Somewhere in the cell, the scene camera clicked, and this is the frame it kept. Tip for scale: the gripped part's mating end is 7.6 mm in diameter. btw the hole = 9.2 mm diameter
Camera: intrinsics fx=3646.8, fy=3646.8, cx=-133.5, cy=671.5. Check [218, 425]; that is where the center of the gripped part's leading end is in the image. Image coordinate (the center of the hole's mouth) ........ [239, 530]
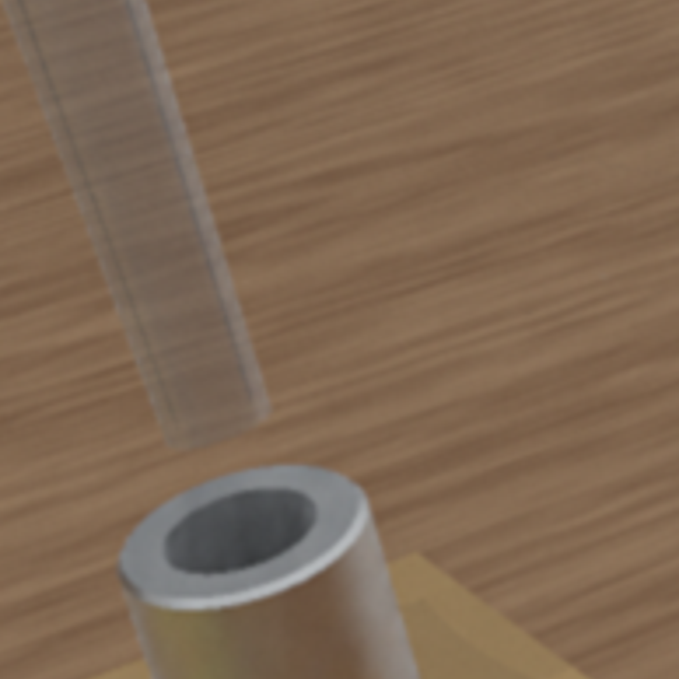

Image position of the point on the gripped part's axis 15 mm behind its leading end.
[133, 175]
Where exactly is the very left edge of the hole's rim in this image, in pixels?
[162, 554]
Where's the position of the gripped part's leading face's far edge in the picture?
[214, 411]
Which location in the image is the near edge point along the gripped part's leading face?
[223, 441]
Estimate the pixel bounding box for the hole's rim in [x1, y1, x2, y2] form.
[162, 487, 317, 574]
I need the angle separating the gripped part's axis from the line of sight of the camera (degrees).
73.3
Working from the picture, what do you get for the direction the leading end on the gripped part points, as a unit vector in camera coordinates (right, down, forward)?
[0.34, 0.89, 0.32]
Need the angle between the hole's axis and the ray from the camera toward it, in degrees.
61.7
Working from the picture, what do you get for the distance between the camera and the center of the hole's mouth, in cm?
21.1 cm
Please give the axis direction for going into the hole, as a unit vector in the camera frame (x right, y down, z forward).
[0.31, 0.82, 0.48]
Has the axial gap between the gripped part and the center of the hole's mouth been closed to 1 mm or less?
no
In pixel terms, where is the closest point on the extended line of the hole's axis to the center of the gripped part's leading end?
[199, 402]
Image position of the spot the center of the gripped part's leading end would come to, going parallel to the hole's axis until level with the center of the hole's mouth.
[259, 555]
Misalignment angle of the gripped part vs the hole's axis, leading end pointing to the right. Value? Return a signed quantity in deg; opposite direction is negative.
1.3
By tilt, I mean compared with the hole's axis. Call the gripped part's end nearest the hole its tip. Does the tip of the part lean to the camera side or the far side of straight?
It leans to the camera side, by 10.0°.
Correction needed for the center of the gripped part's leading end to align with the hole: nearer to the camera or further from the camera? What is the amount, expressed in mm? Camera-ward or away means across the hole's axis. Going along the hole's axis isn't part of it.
4 mm further
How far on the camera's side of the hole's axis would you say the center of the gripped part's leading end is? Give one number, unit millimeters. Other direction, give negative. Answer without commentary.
4
